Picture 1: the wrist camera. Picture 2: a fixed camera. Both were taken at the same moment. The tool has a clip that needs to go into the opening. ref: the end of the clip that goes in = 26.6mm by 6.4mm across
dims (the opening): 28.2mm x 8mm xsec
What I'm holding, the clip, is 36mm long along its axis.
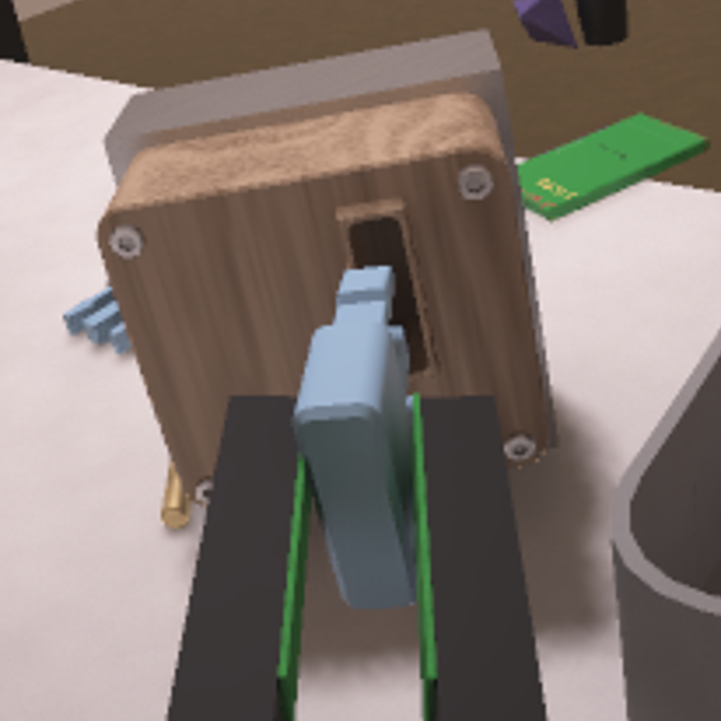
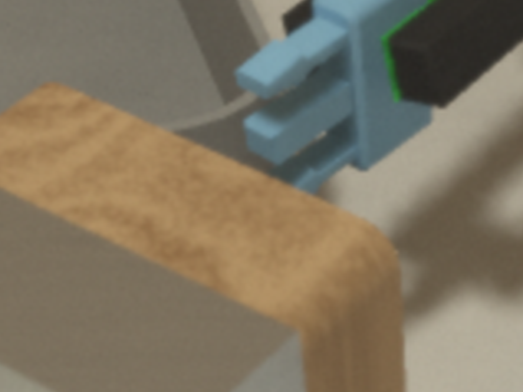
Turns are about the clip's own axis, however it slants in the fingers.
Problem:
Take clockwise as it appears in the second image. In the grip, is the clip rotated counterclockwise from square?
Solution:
no
